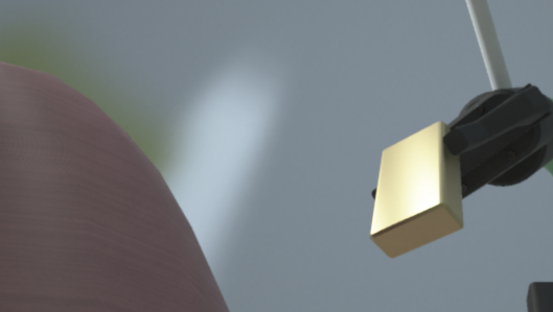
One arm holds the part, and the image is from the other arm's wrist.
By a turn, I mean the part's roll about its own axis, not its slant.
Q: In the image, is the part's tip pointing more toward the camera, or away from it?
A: Toward

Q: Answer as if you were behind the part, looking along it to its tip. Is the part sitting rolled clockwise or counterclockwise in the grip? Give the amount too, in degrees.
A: 11 degrees counterclockwise
